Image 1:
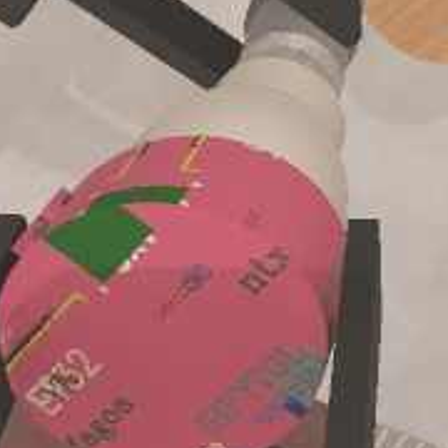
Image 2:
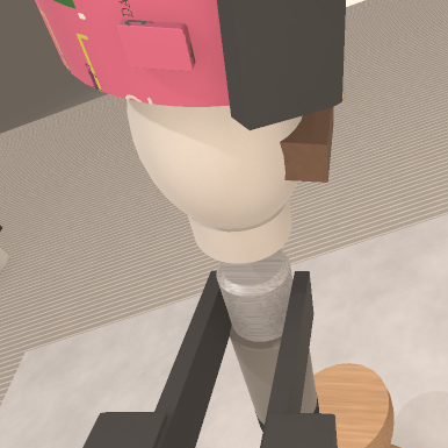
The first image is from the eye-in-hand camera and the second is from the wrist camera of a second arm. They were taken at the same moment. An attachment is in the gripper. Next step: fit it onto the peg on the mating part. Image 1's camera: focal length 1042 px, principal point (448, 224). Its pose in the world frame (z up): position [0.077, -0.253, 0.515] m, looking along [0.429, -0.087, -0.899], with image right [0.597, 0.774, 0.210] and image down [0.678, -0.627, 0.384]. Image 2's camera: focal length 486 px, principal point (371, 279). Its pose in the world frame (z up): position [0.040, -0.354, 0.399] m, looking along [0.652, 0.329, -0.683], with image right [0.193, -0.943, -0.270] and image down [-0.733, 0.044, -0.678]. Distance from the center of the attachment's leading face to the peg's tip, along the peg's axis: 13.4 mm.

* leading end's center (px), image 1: (279, 119)
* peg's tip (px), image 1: (287, 86)
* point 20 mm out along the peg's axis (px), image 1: (274, 137)
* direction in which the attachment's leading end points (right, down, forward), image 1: [0.10, -0.54, 0.84]
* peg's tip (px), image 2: (252, 264)
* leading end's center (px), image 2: (243, 227)
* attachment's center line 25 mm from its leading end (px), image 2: (227, 149)
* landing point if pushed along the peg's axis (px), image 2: (252, 263)
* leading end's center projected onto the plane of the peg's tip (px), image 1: (287, 86)

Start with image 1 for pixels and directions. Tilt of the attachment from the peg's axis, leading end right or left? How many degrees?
6.5° right

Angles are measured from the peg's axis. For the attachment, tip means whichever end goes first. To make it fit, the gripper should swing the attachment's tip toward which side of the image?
Left

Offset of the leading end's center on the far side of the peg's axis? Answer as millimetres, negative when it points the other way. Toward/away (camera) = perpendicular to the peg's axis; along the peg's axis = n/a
0

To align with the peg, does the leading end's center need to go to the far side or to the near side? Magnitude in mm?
0 mm
